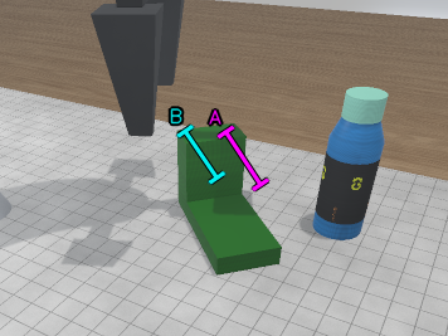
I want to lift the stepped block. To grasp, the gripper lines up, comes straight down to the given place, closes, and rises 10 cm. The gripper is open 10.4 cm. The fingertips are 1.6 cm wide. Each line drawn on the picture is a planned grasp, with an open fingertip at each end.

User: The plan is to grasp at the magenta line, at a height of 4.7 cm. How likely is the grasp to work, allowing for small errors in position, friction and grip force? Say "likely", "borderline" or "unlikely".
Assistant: likely
